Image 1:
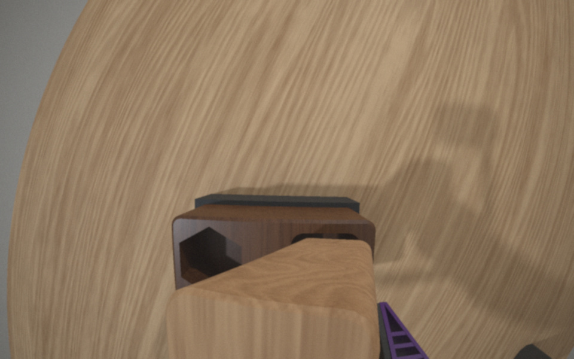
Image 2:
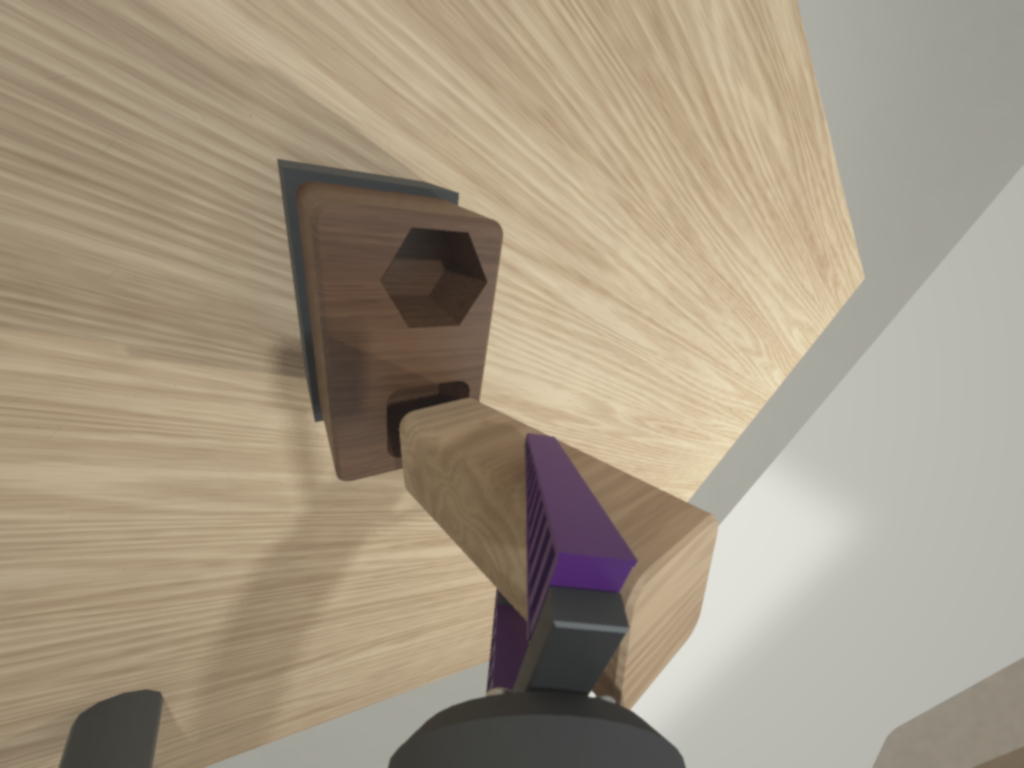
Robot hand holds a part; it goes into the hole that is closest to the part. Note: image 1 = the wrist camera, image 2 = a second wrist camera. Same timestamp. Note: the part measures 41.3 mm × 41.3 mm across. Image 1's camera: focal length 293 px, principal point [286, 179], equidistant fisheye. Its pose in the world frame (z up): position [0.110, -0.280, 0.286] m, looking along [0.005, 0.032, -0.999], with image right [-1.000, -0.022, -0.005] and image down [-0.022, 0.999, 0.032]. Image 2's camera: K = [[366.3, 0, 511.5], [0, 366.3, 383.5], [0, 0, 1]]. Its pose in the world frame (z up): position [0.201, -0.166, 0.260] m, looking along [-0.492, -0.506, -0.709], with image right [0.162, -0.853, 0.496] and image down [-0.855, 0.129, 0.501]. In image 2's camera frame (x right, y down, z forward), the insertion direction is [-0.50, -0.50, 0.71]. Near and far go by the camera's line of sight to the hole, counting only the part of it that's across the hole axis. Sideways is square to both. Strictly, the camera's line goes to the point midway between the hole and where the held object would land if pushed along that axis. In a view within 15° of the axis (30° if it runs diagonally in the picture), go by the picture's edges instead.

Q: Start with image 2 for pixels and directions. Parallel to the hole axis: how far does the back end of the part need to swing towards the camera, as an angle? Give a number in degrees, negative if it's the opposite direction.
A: -11
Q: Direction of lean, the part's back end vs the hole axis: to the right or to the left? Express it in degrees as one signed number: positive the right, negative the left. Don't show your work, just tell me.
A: 14
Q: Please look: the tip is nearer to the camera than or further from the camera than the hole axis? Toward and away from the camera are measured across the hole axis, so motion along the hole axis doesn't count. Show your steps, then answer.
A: Image 2: tip at [442, 444], hole at [429, 419]
Image 1: tip at [332, 275], hole at [324, 266]
Let g be the gap along the axis, d the offset away from image 2's camera, and s the offset to the right in image 2
s ≈ -0.4 mm
In image 2 it looks 13.2 mm out along the axis: 0.66 g + 0.75 d = 13.2
In image 1 it looks 2.3 mm across the axis (right is positive): 1.0 d - 0.07 s = 2.3
Solving: g = 17.4 mm, d = 2.3 mm
=> further
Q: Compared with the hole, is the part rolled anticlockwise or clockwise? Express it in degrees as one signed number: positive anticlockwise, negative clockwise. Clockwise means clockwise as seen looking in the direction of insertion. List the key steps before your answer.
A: Across its tip, its midline runs from [403, 456] to [476, 433]
Matched to the hole, that would run from [403, 456] to [476, 433]
So it's rolled about 0°
=> 0
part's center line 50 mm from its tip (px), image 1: [317, 302]
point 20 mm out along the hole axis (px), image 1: [329, 278]
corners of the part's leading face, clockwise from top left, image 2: [400, 415], [475, 397], [477, 467], [406, 494]
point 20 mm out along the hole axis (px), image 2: [443, 444]
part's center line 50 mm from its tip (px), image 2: [507, 491]
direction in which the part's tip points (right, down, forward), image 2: [-0.63, -0.24, 0.74]
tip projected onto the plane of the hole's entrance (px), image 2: [430, 423]
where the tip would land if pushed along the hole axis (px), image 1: [328, 265]
